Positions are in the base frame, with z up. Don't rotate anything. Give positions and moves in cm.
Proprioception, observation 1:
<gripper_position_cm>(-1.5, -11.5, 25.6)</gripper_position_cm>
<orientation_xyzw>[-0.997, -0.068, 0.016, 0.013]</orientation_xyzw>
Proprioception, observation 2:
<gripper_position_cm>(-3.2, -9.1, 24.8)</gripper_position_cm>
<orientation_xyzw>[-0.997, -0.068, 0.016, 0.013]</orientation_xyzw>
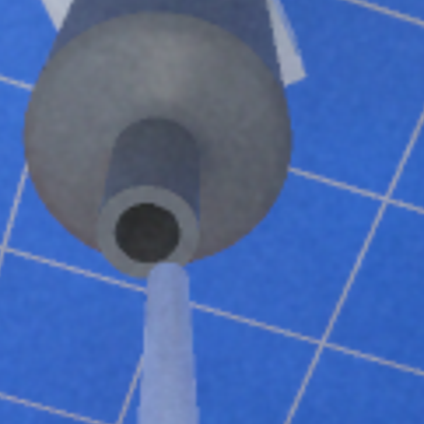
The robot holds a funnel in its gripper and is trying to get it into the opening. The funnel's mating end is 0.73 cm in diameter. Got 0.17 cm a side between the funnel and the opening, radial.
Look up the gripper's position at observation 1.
(-1.5, -11.5, 25.6)

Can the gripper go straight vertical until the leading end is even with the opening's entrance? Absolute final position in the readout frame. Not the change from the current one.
(-3.2, -9.1, 22.6)

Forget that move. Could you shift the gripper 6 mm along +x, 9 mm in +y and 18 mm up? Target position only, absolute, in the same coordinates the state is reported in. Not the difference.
(-2.6, -8.2, 26.6)
